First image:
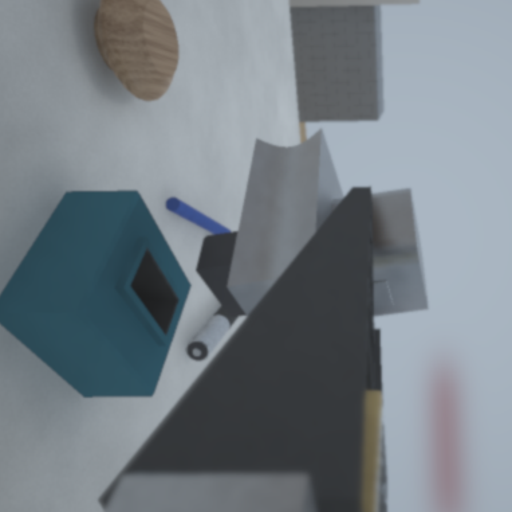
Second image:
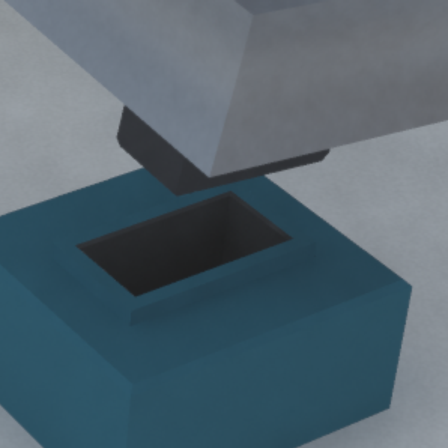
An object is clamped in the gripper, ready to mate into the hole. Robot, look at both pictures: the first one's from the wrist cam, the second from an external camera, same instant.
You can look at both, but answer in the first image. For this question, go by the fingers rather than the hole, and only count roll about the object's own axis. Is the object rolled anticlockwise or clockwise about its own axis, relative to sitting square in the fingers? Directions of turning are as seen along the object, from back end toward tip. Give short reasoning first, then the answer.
Across its tip, its midline runs from [213, 294] to [220, 262]
Square in the fingers, that would run from [211, 290] to [222, 266]
So it's rolled about 16° anticlockwise
=> Anticlockwise
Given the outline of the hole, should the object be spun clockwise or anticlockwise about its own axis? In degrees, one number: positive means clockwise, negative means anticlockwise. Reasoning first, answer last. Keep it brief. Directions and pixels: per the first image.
Across its tip, its midline runs from [213, 294] to [220, 262]
Matched to the hole, that would run from [213, 294] to [220, 263]
So it's rolled about 1° anticlockwise
=> 1
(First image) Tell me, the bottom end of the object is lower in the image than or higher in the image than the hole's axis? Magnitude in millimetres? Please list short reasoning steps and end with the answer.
Tip at [216, 278], hole at [157, 293]
Gap along the axis ≈ 16.6 mm
Pushed straight in, it lands at [162, 278]
Its miss has a component of 14.3 px toward the top of the picture
Scale that way ≈ 3.34 px/mm
Offset = 14.3 / 3.34 = 4.3 mm
=> Higher, 4.3 mm
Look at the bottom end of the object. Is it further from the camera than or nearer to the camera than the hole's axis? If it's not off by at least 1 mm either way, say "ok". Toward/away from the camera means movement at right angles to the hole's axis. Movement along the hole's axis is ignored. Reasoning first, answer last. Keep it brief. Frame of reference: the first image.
The first image: tip at [216, 278], hole at [157, 293]
The second image: tip at [221, 153], hole at [184, 242]
Let g be the gap along the axis, d the offset away from the first image's camera, and s the offset downward in the first image
s ≈ -4.3 mm
In the first image it looks 16.2 mm out along the axis: 0.89 g + 0.45 d + 0.01 s = 16.2
In the second image it looks 11.6 mm out along the axis: 0.83 g - 0.54 d + 0.13 s = 11.6
Solving: g = 16.7 mm, d = 3.1 mm
=> Further
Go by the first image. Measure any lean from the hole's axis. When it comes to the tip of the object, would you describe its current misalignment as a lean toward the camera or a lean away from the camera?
Away
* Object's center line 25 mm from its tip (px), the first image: [296, 266]
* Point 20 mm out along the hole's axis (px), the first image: [223, 292]
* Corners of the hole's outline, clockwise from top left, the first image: [147, 249], [178, 299], [166, 334], [131, 285]
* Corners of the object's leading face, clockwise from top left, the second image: [119, 146], [263, 114], [321, 161], [176, 196]
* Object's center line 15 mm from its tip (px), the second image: [249, 50]
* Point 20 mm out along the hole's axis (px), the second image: [198, 112]
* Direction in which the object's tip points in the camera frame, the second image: [-0.15, 0.77, 0.62]
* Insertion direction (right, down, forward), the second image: [-0.02, 0.78, 0.63]
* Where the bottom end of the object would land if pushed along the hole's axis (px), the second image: [209, 261]
